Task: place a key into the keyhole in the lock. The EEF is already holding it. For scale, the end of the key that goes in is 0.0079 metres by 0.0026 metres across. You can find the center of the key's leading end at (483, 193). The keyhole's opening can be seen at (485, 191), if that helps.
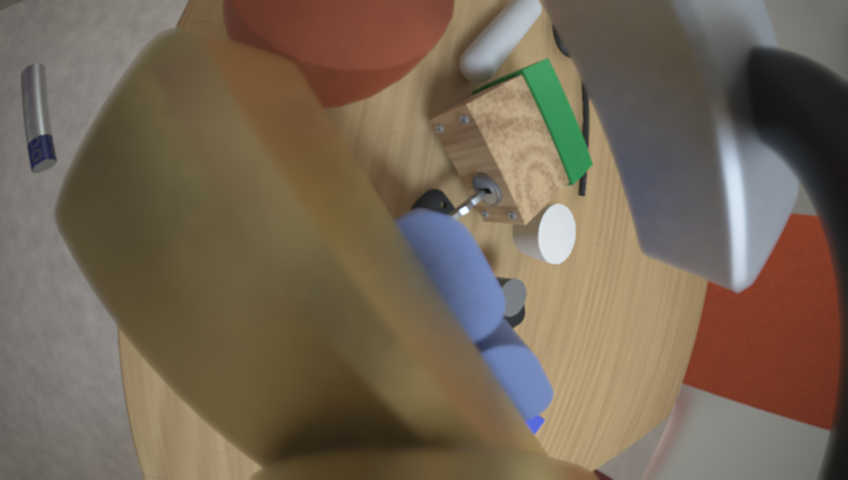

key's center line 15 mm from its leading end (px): (461, 210)
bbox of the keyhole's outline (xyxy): [478, 187, 492, 194]
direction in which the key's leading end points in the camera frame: [0.73, -0.59, 0.34]
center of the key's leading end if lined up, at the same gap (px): (483, 192)
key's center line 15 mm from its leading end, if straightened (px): (461, 210)
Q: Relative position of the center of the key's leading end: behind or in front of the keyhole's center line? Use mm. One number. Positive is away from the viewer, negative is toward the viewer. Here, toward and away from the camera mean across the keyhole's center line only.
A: +0.6
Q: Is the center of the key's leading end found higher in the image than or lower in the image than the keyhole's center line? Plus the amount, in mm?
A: 0.2 mm lower
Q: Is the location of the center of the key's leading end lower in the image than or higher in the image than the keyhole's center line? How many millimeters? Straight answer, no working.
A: 0.2 mm lower
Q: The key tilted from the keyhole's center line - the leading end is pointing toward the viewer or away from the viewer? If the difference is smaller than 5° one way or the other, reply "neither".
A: neither
